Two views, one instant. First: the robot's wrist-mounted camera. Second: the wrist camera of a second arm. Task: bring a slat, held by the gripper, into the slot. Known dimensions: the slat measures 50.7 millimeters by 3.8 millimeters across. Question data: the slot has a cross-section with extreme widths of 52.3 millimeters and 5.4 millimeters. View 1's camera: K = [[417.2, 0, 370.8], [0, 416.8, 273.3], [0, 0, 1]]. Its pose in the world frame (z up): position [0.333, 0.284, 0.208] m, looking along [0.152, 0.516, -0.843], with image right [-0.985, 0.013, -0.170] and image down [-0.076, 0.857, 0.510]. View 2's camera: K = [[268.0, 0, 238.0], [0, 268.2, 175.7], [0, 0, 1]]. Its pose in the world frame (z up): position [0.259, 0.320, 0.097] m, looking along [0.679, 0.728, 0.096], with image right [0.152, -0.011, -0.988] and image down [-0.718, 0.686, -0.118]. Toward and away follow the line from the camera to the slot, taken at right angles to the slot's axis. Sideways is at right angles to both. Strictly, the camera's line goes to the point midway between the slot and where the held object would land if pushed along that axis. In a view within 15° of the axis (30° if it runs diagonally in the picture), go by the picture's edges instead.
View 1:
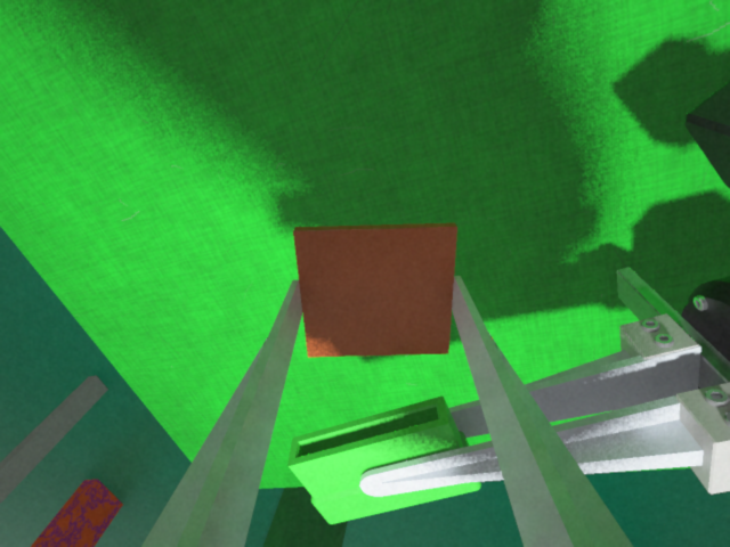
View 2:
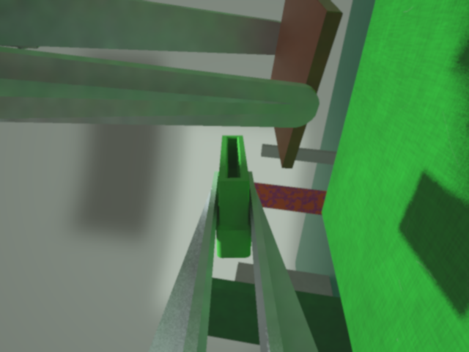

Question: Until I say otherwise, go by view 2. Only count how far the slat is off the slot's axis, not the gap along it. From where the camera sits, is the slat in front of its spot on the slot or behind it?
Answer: in front

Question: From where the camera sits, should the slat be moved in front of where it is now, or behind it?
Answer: behind

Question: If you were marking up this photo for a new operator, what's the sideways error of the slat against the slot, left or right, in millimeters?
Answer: Right, 20 mm

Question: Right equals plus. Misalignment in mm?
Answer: 20 mm

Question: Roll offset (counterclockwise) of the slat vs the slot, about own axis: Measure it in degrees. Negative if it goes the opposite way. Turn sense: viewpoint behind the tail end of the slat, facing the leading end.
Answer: 0.5

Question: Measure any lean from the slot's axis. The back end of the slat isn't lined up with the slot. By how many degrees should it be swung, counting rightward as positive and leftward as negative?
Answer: -6.0°

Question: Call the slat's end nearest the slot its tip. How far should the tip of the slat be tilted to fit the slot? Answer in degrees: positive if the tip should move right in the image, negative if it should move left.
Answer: +6.0°

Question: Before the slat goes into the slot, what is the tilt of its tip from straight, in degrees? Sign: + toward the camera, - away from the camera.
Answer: -19.8°

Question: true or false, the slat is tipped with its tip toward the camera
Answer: false
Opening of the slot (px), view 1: [365, 431]
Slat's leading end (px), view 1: [378, 352]
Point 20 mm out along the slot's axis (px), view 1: [342, 393]
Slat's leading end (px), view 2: [278, 126]
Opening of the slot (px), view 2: [233, 153]
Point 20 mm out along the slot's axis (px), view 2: [233, 111]
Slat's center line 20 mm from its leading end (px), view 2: [288, 80]
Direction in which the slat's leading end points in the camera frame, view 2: [-0.09, 0.69, 0.71]
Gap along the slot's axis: 16 mm
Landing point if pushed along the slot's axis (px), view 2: [275, 162]
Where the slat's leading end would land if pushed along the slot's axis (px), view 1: [393, 382]
